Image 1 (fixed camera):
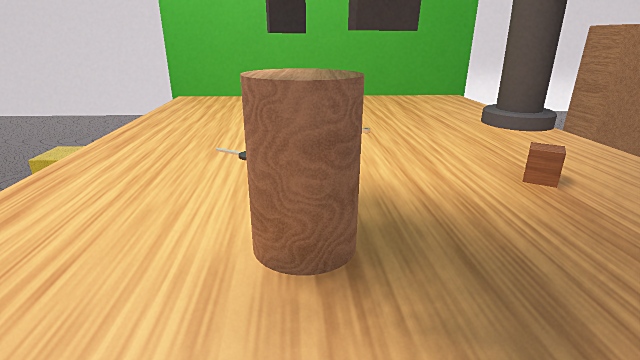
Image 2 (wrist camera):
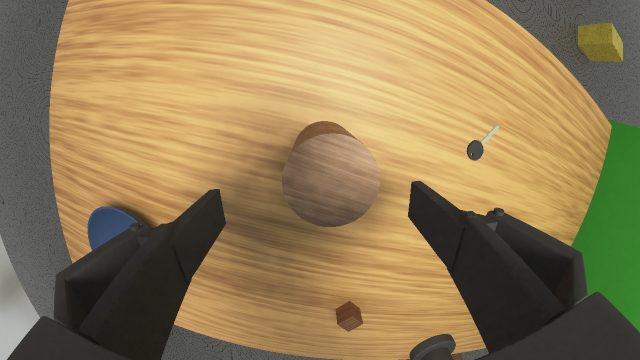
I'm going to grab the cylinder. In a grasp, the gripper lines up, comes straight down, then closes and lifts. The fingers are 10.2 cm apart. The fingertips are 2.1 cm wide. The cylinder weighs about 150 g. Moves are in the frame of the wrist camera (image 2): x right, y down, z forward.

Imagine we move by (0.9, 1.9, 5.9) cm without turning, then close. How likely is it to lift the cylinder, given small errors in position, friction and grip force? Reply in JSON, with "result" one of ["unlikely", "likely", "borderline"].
{"result": "unlikely"}
